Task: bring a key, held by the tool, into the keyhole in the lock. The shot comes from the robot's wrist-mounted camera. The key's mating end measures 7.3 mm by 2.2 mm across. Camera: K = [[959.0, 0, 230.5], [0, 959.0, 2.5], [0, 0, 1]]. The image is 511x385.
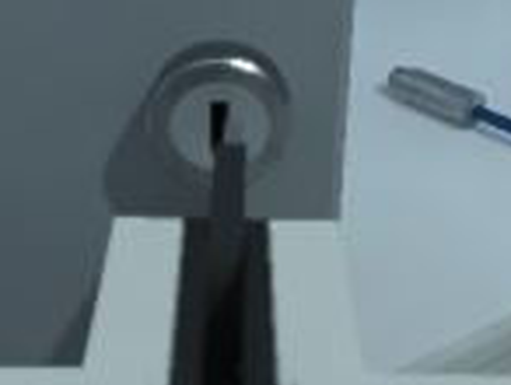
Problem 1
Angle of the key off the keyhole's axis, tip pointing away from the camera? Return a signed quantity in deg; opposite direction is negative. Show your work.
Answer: If it were straight, the key would be seen about 28° from end-on
It's seen about 28° from end-on
Its rear end leans 28 - 28 = 0°
Answer: 0

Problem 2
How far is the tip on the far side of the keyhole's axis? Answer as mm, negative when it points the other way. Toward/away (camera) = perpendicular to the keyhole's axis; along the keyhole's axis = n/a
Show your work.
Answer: Tip at (234, 135), keyhole at (219, 126)
Gap along the axis ≈ 4.4 mm
Pushed straight in, it lands at (234, 119)
Its miss has a component of 7.6 px toward the camera
Scale that way ≈ 6.7 px/mm
Offset = 7.6 / 6.7 = 1.1 mm
Answer: -1.1

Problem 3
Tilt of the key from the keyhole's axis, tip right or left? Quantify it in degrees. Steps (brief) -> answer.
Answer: Tip at (234, 135)
30 mm back along its center line: (226, 280)
If it were straight, that would be at (233, 280)
The difference has a component of 6.8 px left
At about 10.05 px/mm, that's 6.8 / 10.05 = 0.7 mm
Its rear end leans asin(0.7 / 30) = 1° that way, so its tip points right
Answer: Right, 1 degree
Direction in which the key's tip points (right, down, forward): [0.03, -0.35, 0.94]
